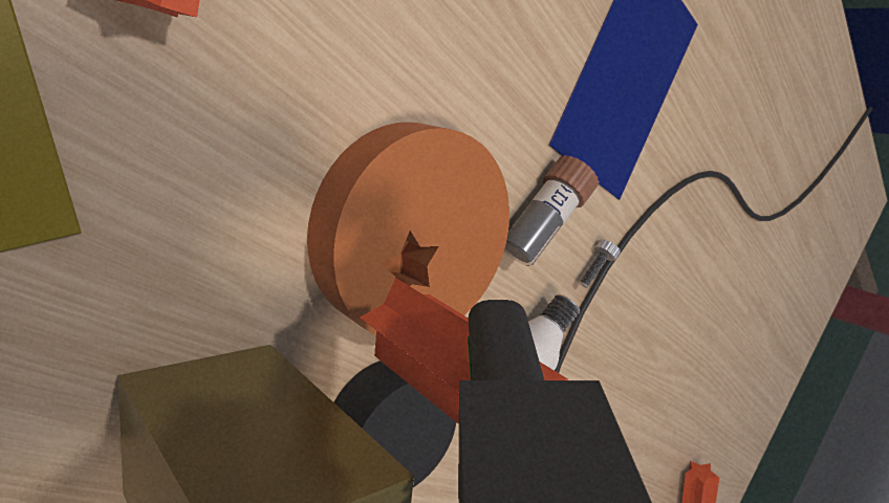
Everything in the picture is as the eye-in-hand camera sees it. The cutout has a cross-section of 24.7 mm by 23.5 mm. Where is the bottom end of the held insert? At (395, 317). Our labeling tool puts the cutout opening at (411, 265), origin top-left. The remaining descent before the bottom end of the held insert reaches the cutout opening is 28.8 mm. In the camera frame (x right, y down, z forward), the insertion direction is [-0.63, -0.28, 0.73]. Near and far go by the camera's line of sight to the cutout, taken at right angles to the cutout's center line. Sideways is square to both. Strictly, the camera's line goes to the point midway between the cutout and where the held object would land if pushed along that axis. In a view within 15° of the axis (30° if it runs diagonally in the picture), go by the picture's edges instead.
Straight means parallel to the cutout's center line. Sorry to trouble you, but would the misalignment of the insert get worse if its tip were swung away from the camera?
No
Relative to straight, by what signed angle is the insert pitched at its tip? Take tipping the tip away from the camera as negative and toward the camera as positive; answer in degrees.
+2°
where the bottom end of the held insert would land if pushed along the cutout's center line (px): (344, 285)
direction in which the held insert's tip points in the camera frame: [-0.63, -0.32, 0.71]
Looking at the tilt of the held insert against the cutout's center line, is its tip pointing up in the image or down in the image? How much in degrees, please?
up, 2 deg
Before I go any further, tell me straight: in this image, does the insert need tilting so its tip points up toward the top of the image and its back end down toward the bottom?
No
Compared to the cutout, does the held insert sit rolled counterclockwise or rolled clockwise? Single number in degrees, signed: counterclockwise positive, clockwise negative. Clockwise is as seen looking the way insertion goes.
-1
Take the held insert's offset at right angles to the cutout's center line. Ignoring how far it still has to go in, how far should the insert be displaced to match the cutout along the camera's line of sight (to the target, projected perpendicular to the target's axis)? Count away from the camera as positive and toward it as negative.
+20.8 mm
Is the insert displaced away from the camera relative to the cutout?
No
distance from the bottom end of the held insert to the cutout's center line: 26.5 mm
